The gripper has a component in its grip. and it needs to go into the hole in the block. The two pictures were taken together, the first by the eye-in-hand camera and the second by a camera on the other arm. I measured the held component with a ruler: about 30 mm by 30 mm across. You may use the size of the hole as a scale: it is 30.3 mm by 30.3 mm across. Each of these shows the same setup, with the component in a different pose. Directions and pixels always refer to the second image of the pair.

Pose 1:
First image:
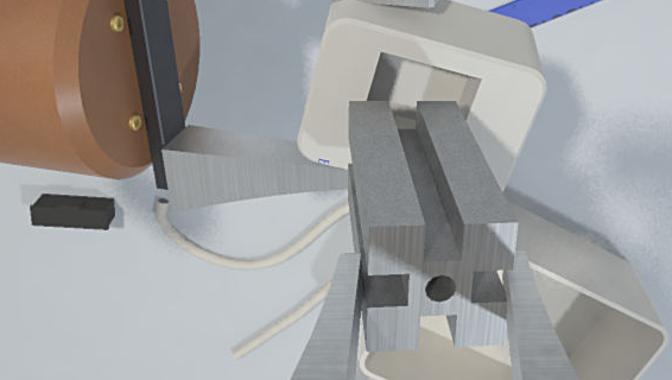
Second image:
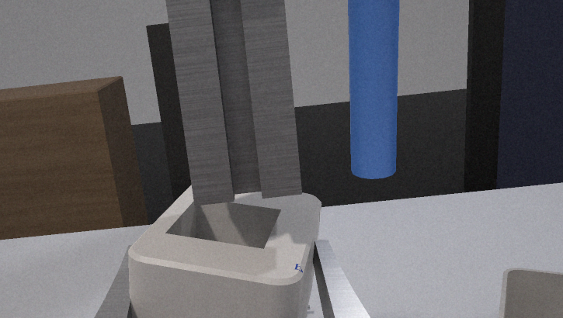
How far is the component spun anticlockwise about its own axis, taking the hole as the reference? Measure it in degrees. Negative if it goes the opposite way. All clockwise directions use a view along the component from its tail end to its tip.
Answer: 13
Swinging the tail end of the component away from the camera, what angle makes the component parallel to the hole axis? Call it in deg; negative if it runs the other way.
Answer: -8
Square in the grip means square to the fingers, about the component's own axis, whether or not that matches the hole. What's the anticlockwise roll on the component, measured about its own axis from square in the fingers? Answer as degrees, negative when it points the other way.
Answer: -4
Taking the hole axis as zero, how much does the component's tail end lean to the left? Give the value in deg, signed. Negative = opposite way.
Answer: 10
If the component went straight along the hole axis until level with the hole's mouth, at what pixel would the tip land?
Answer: [245, 227]

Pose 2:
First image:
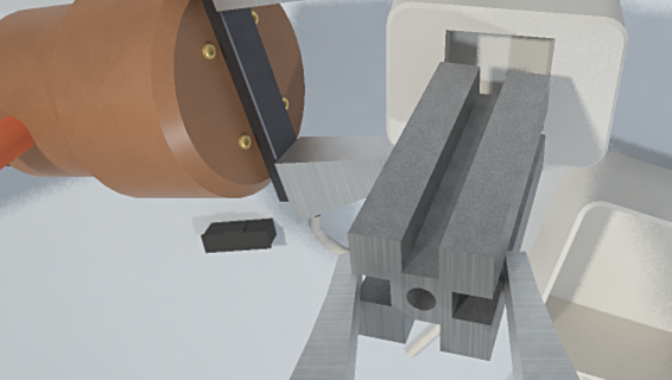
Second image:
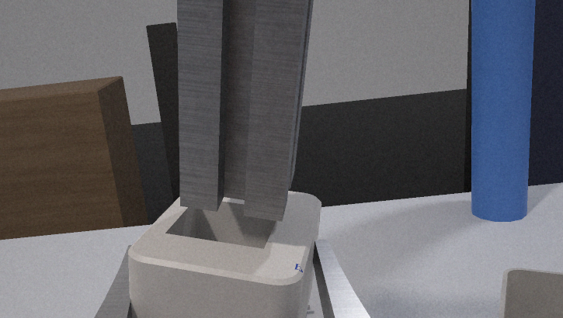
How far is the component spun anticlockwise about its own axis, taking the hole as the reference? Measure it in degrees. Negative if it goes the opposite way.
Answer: 2
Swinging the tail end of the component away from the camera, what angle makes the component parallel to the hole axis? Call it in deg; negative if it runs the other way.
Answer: 10
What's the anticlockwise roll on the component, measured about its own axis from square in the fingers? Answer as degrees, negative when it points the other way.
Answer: 0
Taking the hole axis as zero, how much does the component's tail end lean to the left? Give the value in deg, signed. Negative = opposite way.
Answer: 0
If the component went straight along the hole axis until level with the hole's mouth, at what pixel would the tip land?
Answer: [238, 222]

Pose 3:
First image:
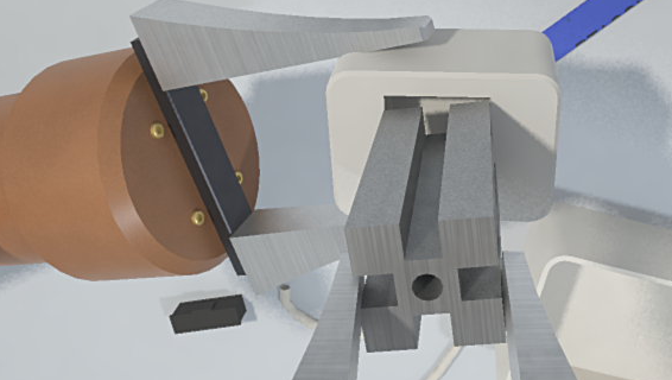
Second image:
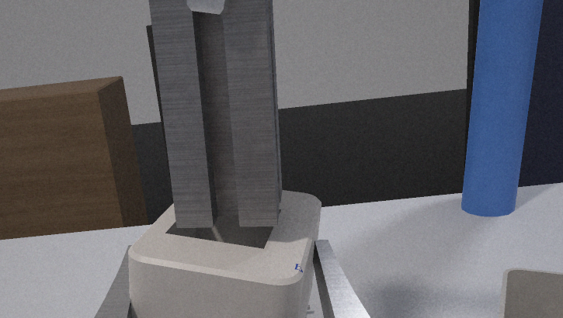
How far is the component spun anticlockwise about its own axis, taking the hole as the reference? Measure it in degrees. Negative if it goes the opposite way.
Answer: 7
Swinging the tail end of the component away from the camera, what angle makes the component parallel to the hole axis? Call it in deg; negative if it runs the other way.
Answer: -2
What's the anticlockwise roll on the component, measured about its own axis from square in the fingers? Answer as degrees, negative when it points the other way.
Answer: 6
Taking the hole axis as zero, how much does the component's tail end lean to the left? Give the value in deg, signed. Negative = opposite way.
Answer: 7
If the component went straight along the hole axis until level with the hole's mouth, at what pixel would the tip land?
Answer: [232, 219]

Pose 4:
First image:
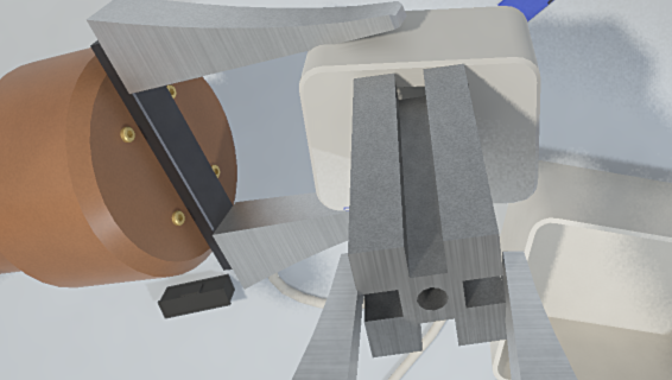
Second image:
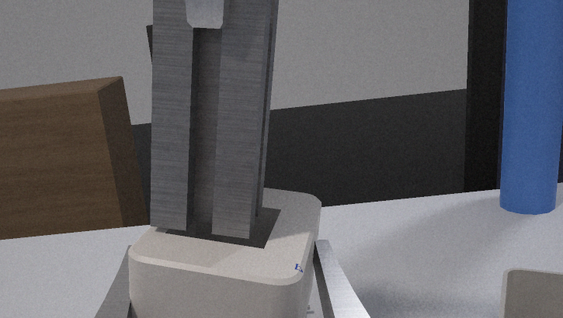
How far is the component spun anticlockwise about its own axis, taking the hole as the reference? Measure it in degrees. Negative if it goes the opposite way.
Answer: 4
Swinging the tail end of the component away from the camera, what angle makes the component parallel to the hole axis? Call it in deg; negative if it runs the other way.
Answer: -3
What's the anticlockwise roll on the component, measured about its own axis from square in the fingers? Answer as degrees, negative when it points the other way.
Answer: 6
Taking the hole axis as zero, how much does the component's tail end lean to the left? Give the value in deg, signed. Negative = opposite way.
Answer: -1
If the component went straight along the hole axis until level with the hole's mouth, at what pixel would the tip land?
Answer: [210, 218]

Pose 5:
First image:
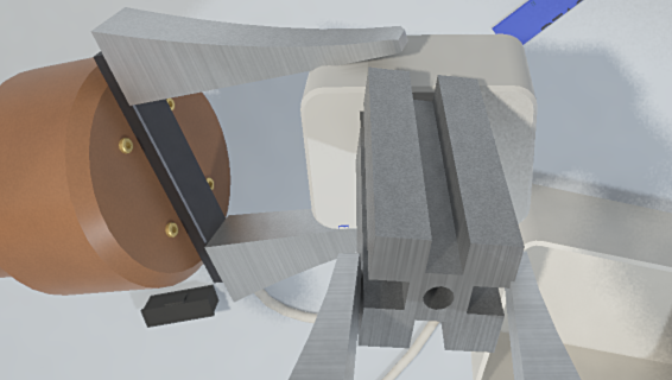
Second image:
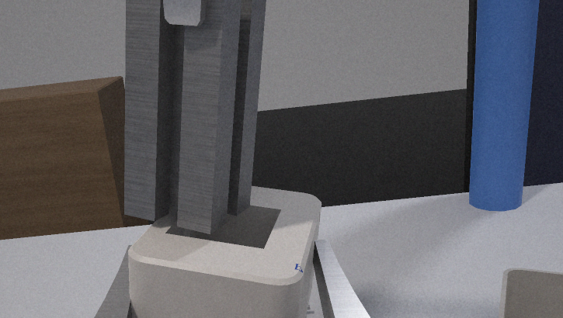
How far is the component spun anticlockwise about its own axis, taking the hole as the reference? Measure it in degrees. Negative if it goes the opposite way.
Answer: -10
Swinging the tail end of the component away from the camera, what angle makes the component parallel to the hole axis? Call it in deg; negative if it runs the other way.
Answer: -4
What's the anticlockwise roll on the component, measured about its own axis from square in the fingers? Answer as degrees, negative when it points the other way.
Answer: -10
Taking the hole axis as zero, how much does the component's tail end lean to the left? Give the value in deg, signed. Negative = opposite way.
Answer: -1
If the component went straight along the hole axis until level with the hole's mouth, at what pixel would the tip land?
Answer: [189, 214]
